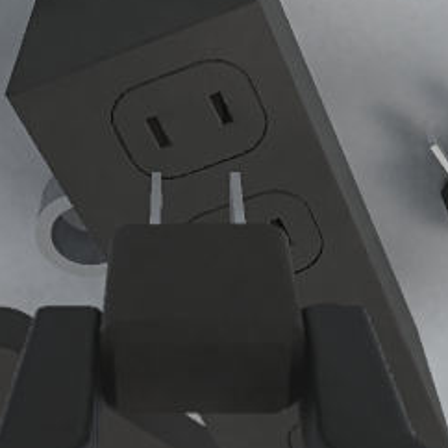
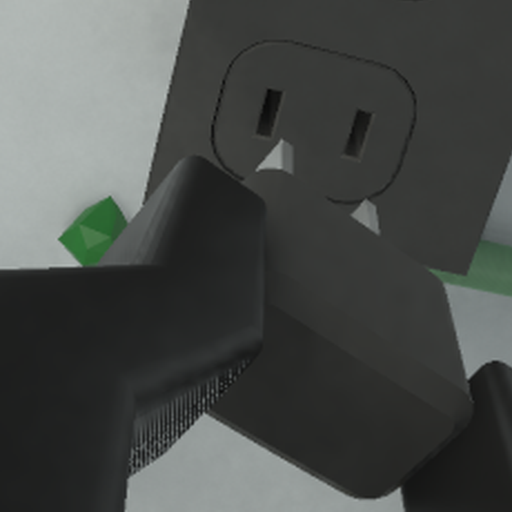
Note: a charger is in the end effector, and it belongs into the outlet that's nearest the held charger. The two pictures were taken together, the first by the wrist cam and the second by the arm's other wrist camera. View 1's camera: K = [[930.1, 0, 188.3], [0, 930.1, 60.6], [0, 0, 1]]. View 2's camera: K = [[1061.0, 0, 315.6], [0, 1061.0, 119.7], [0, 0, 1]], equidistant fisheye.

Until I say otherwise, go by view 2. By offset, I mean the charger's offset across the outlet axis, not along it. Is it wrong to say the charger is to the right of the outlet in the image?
Yes
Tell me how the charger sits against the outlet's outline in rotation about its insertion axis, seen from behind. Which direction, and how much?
Clockwise, 24 degrees
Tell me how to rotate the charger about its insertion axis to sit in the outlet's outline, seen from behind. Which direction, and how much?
Counterclockwise, 24 degrees
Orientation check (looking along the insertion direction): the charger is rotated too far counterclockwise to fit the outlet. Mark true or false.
False
